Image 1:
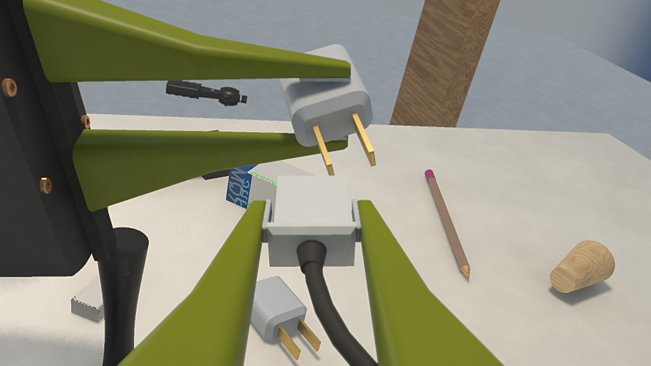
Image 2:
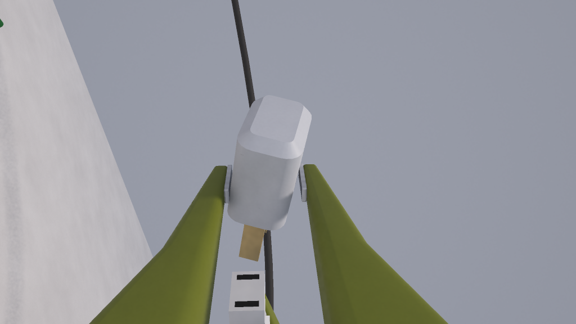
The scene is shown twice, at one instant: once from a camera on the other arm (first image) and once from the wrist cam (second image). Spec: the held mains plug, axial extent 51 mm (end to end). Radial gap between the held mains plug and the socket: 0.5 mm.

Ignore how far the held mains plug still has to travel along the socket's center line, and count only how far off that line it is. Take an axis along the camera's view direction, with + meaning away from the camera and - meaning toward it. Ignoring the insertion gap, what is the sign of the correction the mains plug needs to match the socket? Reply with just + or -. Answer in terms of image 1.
+
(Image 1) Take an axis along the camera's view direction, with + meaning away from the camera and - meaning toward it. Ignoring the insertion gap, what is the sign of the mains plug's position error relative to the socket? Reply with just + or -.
-
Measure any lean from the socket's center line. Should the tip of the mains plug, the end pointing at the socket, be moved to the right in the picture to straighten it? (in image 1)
No
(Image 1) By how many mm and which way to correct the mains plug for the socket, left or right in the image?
11.8 mm left
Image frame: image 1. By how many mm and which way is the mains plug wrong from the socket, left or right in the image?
11.8 mm right
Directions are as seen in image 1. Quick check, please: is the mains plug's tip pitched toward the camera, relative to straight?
No
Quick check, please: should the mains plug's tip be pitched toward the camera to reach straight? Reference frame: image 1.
Yes
